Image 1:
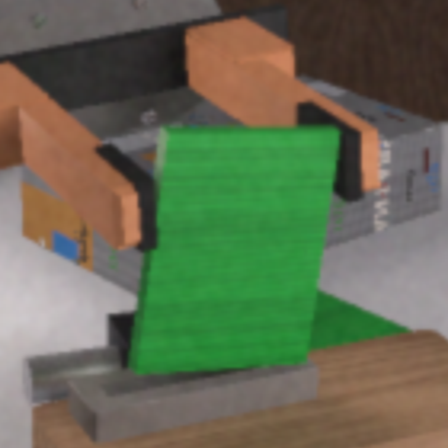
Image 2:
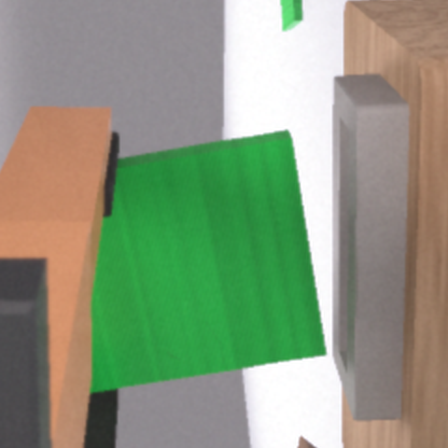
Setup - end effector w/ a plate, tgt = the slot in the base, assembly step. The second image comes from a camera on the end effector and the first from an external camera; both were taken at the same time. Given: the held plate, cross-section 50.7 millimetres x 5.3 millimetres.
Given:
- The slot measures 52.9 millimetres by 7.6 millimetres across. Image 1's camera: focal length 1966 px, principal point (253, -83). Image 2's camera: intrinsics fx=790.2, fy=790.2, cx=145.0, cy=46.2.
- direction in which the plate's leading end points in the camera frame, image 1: [-0.14, 0.98, 0.17]
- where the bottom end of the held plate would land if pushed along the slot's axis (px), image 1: (218, 383)
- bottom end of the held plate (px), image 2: (308, 244)
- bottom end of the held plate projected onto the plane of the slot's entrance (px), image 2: (334, 243)
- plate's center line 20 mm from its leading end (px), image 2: (215, 259)
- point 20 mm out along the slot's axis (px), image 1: (195, 305)
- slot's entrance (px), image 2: (343, 247)
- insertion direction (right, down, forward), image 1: [-0.01, 0.97, 0.23]
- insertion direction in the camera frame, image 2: [1.00, -0.05, -0.03]
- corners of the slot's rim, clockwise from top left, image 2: (339, 115), (348, 129), (347, 374), (338, 350)
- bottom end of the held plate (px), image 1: (218, 365)
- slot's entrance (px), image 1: (194, 373)
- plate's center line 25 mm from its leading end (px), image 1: (231, 277)
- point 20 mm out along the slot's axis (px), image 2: (242, 252)
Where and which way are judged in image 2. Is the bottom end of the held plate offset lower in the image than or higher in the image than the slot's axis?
higher
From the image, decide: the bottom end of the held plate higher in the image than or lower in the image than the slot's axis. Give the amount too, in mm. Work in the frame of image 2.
0.9 mm higher
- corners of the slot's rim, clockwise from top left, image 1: (98, 385), (276, 350), (288, 361), (108, 397)
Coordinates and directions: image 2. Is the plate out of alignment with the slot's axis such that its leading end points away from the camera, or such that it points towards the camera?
towards
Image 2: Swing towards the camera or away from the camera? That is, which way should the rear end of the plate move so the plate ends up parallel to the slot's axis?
towards
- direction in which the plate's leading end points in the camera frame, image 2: [0.98, -0.18, -0.07]
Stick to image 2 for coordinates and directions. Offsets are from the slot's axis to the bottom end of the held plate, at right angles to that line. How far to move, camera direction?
8.8 mm toward the camera.
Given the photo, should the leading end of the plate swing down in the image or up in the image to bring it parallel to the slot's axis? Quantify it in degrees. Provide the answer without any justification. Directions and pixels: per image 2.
6.6 degrees down
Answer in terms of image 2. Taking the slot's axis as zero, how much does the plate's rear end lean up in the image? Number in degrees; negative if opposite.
-6.6
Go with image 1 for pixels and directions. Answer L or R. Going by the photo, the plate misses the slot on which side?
R
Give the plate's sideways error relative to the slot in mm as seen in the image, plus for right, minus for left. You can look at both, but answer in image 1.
+6.5 mm
